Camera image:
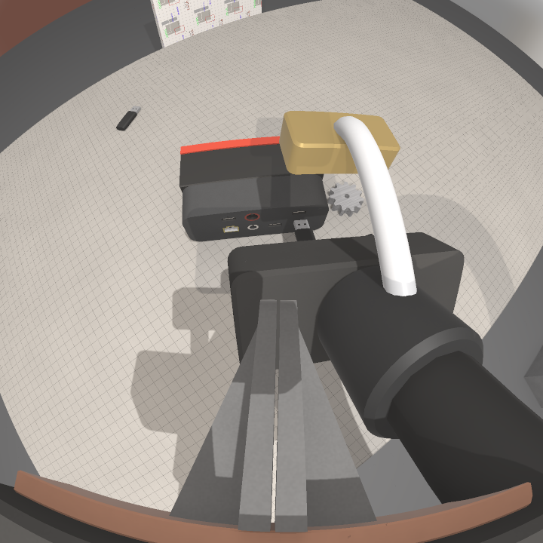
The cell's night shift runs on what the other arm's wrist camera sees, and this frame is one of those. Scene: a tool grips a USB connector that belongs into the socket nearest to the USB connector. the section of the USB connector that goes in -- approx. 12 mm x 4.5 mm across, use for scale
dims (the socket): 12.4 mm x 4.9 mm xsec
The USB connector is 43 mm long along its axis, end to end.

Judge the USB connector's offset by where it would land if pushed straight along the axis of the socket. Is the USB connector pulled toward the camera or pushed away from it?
pushed
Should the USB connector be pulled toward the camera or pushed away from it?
pulled
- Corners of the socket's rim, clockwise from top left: (292, 212), (306, 211), (305, 213), (291, 214)
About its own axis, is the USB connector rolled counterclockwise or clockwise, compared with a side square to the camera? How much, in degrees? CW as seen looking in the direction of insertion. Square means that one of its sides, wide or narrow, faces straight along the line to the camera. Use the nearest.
Hard to tell from this view: somewhere between 26 deg clockwise and 9 deg counterclockwise. A closer look or another angle would help.
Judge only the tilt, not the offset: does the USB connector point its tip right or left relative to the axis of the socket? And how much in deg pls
Left, 6 deg
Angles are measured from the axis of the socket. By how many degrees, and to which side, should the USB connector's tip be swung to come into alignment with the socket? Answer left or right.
6 degrees, right
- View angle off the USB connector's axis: 48 deg
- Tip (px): (300, 221)
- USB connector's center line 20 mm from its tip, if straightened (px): (303, 242)
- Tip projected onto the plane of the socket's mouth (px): (299, 217)
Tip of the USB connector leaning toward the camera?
No
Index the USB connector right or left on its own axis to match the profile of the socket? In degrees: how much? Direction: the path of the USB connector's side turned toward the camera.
Hard to tell from this view: somewhere between 10 deg left and 25 deg right. I'd look again from closer, or from another side.
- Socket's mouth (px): (298, 212)
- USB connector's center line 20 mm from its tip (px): (305, 238)
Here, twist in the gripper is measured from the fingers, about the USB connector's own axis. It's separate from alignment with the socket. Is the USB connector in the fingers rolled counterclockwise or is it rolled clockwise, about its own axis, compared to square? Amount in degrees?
Can't tell exactly from this view: probably between 8 deg clockwise and 27 deg counterclockwise. A closer look or another angle would help.
